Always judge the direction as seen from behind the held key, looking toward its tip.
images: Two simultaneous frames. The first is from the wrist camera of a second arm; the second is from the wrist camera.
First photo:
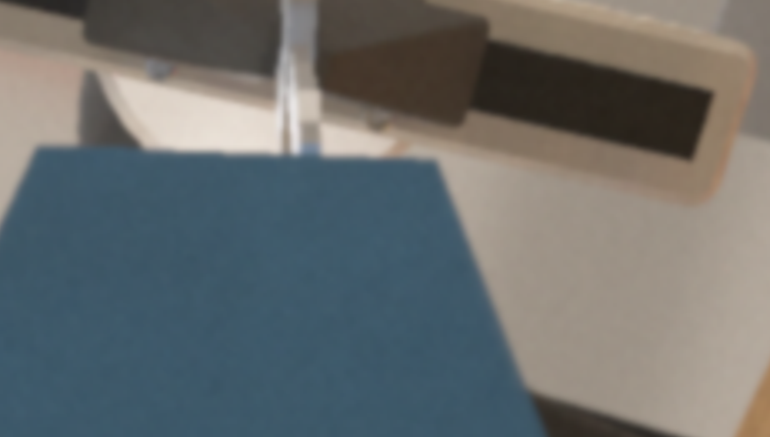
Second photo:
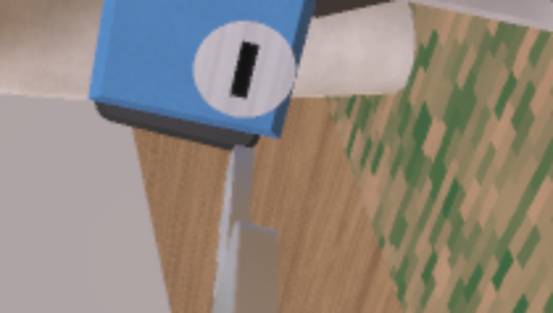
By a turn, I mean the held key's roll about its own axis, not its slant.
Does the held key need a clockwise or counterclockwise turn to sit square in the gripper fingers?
Counterclockwise

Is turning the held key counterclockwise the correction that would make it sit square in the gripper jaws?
Yes
